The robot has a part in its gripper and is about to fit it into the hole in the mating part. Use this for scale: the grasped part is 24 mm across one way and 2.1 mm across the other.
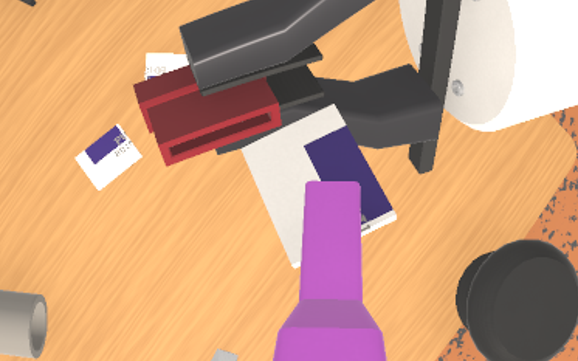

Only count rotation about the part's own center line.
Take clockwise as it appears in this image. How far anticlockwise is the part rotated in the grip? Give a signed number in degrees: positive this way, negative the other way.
15
